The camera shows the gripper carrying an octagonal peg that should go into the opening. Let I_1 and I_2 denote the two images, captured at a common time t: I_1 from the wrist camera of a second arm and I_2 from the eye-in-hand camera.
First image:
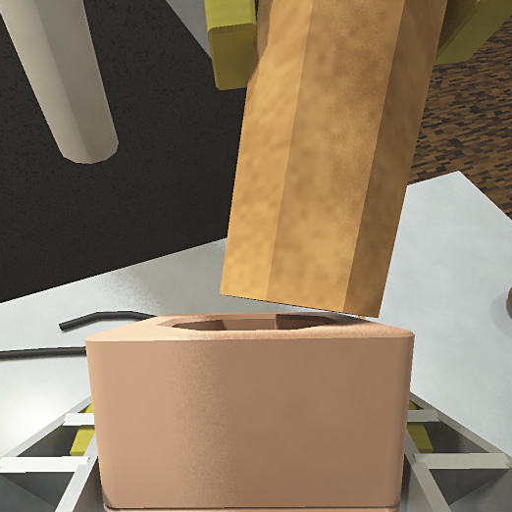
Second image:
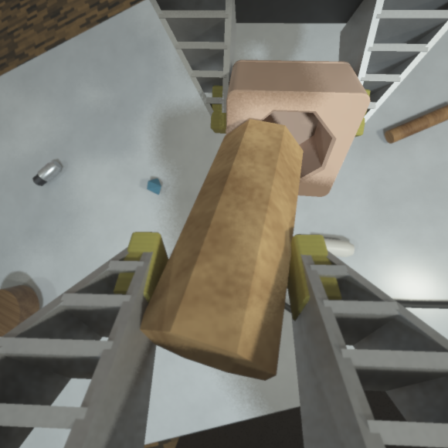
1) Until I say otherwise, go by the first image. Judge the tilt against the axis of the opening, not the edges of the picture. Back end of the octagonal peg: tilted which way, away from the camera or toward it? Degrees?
Away from the camera, 2°

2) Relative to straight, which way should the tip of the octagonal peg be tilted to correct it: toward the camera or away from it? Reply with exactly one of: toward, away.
away

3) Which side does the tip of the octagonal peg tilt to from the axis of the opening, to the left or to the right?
left

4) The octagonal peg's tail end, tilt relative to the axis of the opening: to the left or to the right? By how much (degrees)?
right, 9°

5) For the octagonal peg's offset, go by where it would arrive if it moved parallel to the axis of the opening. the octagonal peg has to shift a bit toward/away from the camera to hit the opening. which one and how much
toward, 0.9 mm

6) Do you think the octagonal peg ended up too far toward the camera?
No
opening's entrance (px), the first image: (248, 320)
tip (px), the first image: (295, 305)
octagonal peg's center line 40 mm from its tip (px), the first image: (337, 61)
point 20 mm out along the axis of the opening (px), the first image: (246, 204)
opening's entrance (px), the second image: (284, 152)
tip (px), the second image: (260, 156)
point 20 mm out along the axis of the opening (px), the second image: (288, 192)
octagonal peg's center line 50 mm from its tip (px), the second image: (223, 287)
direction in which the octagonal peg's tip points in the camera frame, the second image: [0.28, -0.76, 0.59]
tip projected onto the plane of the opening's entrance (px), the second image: (260, 152)
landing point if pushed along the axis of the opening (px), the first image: (294, 319)
